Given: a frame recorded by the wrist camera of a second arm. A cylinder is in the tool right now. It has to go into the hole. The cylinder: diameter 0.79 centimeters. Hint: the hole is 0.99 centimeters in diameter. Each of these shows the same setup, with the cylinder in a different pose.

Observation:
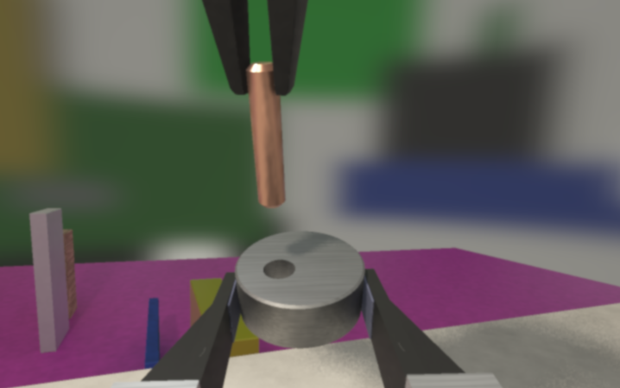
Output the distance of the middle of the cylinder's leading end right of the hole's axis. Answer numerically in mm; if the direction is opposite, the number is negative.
-1
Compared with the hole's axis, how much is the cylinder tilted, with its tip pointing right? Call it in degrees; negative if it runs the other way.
0
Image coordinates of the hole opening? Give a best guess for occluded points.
(279, 268)
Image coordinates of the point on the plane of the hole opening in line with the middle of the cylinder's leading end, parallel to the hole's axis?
(276, 259)
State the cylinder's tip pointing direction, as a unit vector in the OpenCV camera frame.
[0.03, 0.84, 0.54]

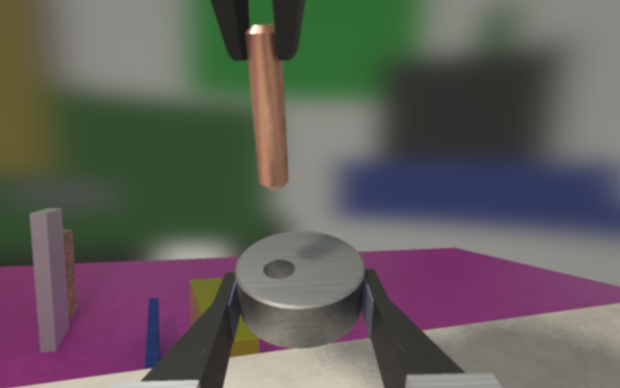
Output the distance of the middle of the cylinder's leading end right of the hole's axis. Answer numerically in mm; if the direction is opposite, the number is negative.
0
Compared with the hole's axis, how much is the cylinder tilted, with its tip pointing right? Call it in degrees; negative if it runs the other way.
0
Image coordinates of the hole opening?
(279, 268)
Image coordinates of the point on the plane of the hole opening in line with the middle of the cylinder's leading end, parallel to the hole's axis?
(279, 268)
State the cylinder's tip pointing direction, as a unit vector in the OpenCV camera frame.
[0.03, 0.85, 0.53]

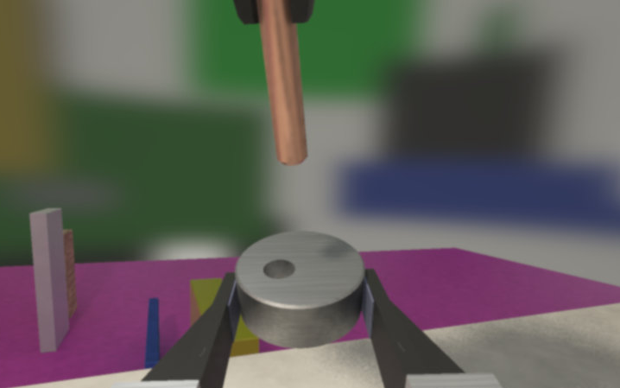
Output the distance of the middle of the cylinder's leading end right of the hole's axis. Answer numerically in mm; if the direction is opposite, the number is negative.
5
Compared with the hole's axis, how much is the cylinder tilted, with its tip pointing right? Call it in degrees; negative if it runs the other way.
4
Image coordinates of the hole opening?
(279, 268)
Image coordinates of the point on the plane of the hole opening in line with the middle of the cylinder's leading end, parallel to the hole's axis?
(296, 270)
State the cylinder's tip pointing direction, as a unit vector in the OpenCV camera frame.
[0.10, 0.85, 0.52]

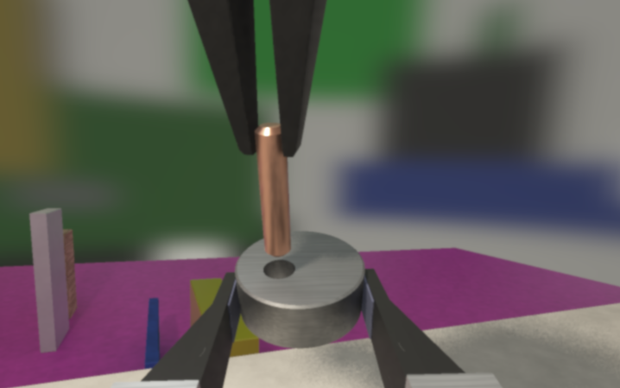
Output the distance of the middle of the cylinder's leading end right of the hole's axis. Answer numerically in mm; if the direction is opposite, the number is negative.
0
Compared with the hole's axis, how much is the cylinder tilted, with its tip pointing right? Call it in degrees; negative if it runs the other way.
0
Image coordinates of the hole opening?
(279, 268)
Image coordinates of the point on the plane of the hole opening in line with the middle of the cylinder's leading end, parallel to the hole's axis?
(279, 268)
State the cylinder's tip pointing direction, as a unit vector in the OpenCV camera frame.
[0.02, 0.85, 0.53]

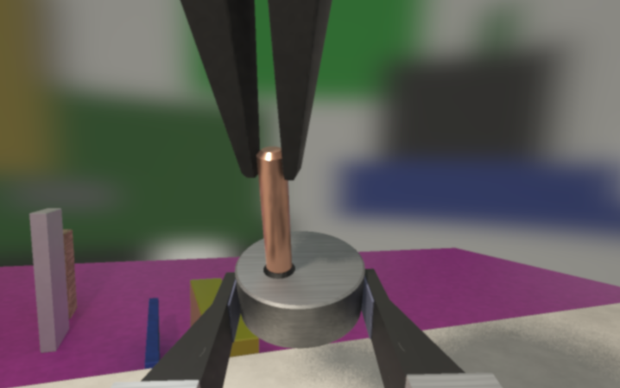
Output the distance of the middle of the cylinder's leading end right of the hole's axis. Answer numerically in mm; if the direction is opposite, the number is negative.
0
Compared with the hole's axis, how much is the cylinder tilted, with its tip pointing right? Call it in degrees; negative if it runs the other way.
0
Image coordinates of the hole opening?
(279, 268)
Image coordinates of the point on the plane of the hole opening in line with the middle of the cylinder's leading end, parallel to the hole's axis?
(279, 269)
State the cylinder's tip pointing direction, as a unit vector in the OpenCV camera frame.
[0.03, 0.85, 0.53]

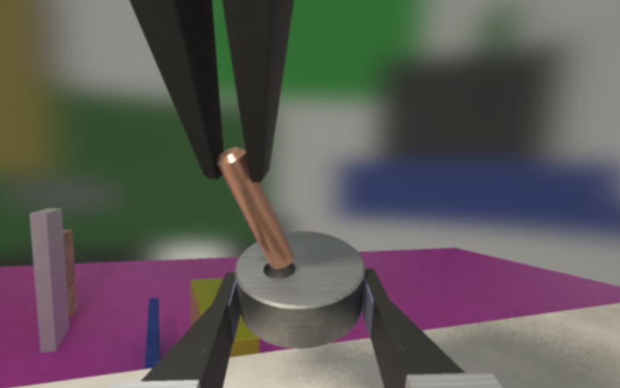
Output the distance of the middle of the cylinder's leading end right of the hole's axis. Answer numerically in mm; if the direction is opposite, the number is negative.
1
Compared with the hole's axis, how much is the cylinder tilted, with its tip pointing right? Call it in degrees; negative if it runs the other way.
19
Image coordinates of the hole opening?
(279, 268)
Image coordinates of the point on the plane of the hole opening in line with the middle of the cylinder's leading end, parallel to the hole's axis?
(283, 270)
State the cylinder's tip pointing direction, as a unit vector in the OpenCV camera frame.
[0.34, 0.77, 0.54]

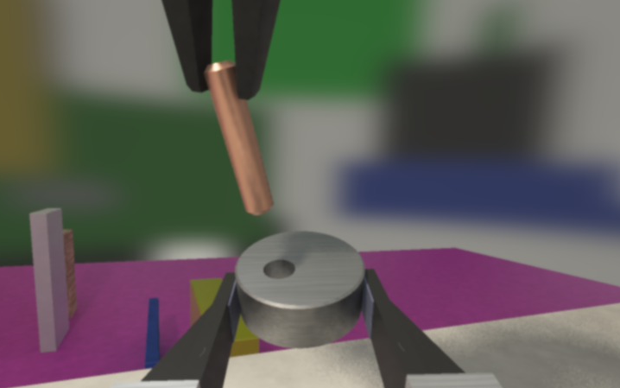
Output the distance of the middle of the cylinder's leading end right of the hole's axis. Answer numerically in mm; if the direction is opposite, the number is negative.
-4
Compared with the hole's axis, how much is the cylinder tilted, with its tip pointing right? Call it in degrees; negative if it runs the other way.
10
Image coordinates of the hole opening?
(279, 268)
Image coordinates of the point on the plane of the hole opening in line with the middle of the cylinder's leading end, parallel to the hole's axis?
(266, 272)
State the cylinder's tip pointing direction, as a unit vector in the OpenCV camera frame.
[0.21, 0.86, 0.46]

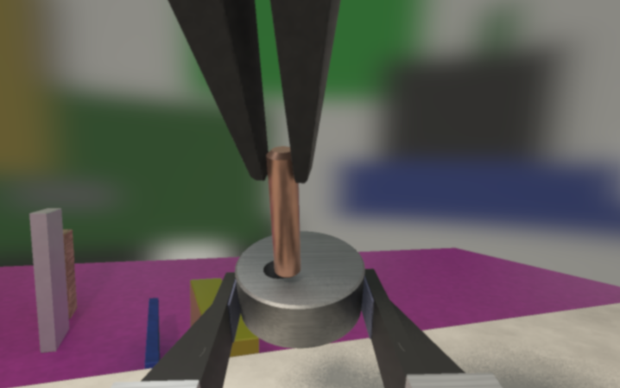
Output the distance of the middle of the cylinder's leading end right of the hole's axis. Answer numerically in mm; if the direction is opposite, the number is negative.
3
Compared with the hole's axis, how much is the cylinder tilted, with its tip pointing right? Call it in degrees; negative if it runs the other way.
0
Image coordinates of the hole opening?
(279, 268)
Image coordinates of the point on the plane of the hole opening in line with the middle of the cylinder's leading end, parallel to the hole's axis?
(288, 275)
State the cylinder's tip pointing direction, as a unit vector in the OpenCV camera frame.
[0.02, 0.85, 0.53]
